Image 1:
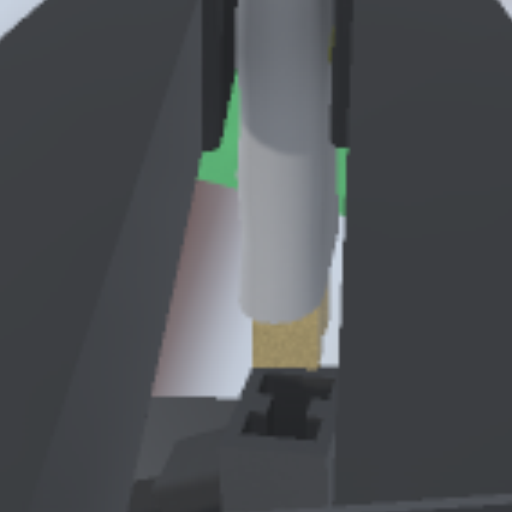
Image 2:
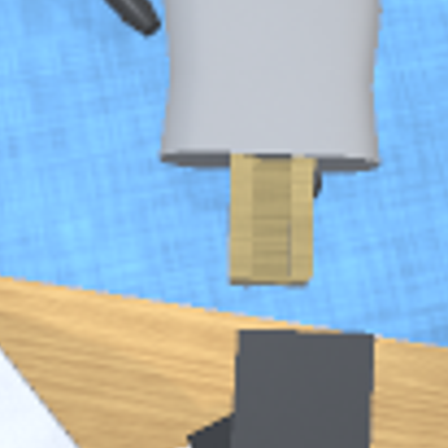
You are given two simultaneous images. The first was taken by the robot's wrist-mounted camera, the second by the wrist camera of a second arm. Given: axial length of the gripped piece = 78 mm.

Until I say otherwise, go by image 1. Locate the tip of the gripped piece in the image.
(292, 345)

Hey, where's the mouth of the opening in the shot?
(289, 405)

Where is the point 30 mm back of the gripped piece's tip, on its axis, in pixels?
(291, 104)

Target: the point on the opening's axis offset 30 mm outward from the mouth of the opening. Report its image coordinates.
(282, 167)

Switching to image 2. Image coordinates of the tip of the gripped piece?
(269, 283)

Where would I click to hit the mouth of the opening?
(309, 333)

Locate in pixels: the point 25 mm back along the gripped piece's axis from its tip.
(274, 14)

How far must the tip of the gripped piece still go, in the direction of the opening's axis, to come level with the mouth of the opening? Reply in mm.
4.4 mm

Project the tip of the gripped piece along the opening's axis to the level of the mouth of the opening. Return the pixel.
(266, 331)

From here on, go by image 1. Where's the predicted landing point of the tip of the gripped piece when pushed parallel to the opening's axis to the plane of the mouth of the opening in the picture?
(293, 377)

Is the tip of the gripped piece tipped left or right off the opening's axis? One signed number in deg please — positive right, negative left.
-1

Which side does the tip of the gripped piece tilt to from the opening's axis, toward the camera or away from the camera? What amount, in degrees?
Toward, 2°

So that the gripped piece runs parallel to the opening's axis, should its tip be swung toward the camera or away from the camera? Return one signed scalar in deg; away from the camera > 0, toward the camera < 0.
2

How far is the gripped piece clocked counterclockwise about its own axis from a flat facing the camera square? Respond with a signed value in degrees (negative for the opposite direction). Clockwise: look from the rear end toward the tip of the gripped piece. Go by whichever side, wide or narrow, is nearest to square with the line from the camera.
-11

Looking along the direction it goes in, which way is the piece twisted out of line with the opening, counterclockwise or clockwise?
It's twisted 7° counterclockwise out of line.

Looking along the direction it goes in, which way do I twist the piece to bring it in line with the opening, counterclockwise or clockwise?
Twist it 7° clockwise.

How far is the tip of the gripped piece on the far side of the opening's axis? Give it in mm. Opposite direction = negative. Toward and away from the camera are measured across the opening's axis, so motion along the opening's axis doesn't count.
3.9

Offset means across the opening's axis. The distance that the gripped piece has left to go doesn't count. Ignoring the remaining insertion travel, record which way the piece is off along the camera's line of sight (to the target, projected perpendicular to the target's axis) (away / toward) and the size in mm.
Away, 3.9 mm

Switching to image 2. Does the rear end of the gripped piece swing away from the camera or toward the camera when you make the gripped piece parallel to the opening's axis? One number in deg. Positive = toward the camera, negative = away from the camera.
1

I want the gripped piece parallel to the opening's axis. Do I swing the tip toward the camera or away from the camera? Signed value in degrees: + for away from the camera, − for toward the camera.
1
